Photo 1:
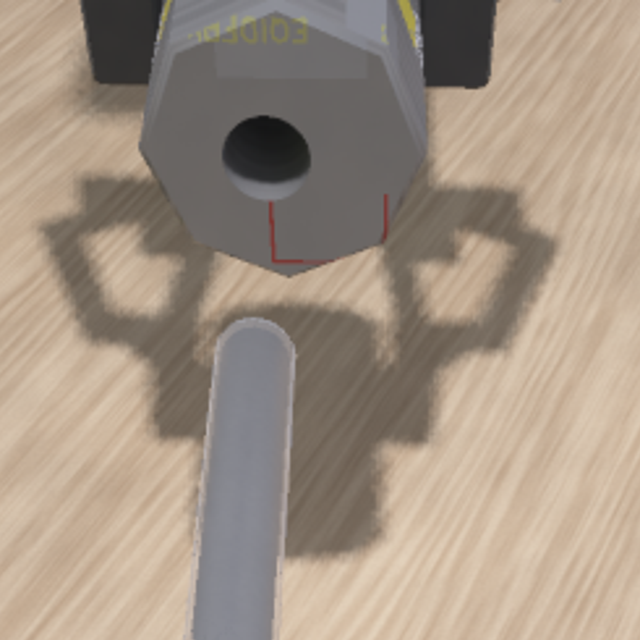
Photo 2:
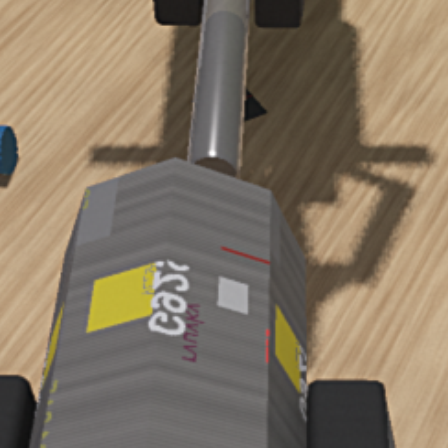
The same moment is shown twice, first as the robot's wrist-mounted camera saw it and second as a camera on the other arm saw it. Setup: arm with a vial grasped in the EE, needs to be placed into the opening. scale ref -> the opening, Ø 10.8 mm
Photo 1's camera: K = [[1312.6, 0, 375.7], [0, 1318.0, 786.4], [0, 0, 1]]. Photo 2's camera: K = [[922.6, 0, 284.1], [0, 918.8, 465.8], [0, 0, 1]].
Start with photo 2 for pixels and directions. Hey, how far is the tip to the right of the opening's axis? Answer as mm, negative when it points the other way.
1

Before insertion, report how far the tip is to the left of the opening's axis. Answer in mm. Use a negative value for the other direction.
-1

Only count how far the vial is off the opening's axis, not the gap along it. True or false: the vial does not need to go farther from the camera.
True

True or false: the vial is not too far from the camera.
False

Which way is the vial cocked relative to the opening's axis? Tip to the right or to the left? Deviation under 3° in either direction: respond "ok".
ok

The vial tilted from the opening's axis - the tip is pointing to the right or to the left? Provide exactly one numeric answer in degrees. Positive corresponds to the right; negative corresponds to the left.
-1

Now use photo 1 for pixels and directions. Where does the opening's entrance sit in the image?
(266, 159)

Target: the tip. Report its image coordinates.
(256, 348)

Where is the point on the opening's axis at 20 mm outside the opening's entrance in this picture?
(259, 259)

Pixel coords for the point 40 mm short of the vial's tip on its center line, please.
(233, 611)

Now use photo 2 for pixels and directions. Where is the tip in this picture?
(213, 176)

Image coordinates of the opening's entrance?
(199, 254)

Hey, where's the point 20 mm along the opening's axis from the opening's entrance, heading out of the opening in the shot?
(205, 165)

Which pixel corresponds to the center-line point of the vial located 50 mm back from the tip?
(226, 9)

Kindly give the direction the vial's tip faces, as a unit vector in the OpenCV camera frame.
[-0.01, 0.84, -0.54]

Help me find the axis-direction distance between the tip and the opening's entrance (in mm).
26 mm

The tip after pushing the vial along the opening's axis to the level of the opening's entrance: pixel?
(205, 289)

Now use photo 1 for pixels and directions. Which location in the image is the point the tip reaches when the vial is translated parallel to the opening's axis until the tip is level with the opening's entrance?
(265, 215)
